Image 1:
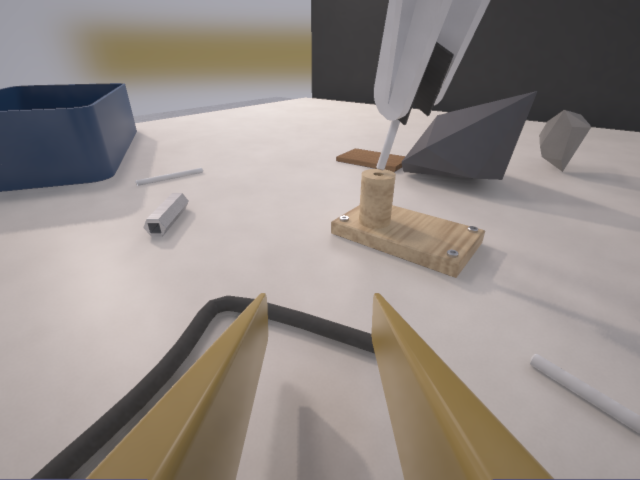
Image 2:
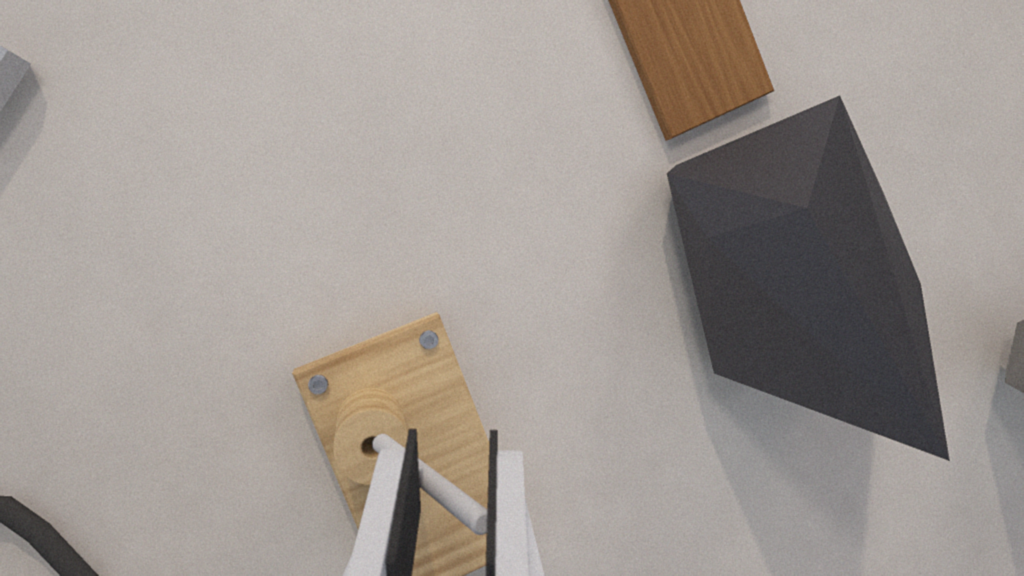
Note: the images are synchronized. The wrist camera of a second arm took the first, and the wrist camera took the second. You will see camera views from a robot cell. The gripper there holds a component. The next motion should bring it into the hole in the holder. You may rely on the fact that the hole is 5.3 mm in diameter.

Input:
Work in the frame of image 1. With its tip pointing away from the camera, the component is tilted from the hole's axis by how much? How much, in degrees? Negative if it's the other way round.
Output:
-11
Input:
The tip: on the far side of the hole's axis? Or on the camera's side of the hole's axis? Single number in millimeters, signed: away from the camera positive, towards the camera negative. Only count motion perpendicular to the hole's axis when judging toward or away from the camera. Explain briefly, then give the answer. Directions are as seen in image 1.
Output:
Image 1: tip at [379, 169], hole at [378, 174]
Image 2: tip at [381, 442], hole at [372, 447]
Let g be the gap along the axis, d the offset away from image 1's camera, and s the offset to the right in image 1
s ≈ 0.5 mm
In image 1 it looks 2.5 mm out along the axis: 0.95 g + 0.31 d = 2.5
In image 2 it looks -1.0 mm out along the axis: 0.27 g - 0.69 d + 0.68 s = -1.0
Solving: g = 1.8 mm, d = 2.6 mm
Final answer: 2.6
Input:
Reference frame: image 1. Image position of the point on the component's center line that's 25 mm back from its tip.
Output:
[395, 122]
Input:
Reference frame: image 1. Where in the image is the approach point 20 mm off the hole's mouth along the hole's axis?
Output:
[381, 136]
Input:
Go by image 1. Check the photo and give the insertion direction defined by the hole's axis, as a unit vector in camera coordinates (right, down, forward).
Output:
[0.00, 0.87, 0.49]
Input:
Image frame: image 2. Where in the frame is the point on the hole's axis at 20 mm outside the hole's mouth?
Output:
[373, 472]
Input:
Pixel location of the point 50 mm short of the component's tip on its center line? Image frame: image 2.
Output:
[471, 513]
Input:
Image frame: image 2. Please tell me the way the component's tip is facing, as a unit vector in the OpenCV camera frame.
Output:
[-0.48, -0.07, 0.87]
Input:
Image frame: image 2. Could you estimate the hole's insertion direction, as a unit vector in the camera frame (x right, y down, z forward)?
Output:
[-0.21, -0.06, 0.98]
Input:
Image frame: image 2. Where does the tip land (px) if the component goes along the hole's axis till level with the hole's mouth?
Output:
[380, 440]
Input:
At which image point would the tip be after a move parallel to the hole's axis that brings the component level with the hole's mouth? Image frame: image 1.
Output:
[379, 172]
